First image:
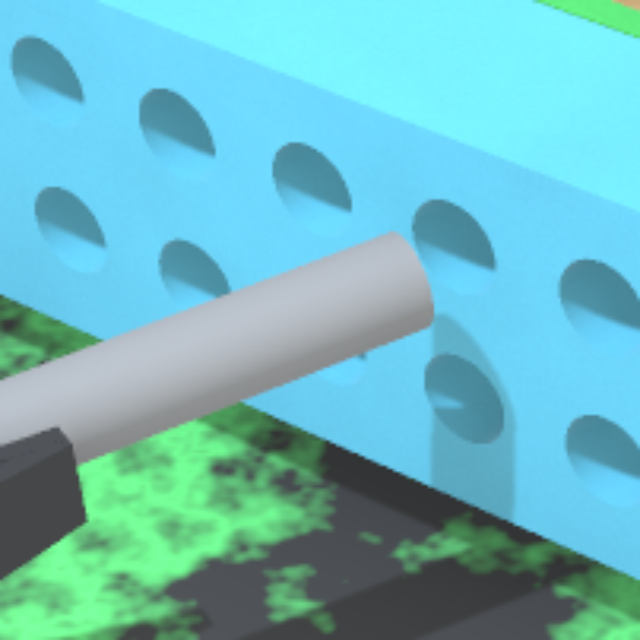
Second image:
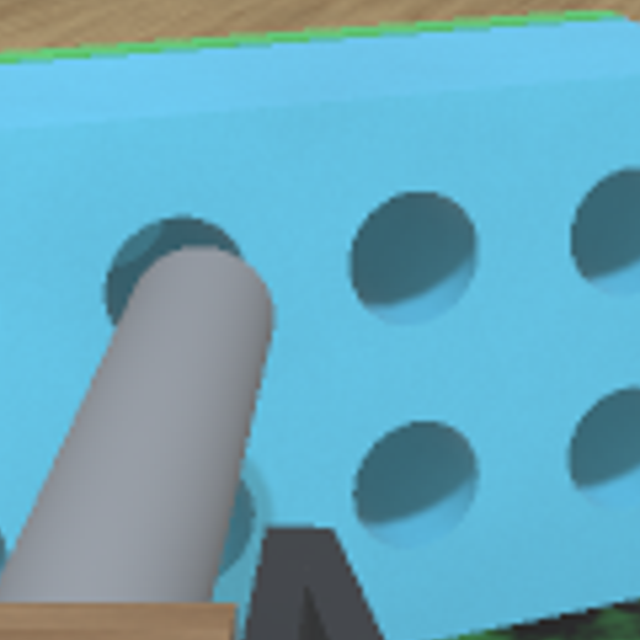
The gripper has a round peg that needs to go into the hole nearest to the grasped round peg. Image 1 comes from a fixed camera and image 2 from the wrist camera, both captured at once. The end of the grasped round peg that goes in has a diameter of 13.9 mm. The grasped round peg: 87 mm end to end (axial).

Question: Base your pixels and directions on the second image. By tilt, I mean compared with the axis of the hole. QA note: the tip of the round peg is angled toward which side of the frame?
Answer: Right

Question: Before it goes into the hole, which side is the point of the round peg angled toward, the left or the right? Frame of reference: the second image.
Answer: It's angled toward the right.

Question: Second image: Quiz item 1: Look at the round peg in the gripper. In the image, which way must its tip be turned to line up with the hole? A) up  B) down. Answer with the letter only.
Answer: B

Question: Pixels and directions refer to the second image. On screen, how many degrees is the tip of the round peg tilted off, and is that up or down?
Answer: 2°, up

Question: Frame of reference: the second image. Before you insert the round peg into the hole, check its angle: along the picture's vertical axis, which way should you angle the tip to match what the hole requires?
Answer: Down
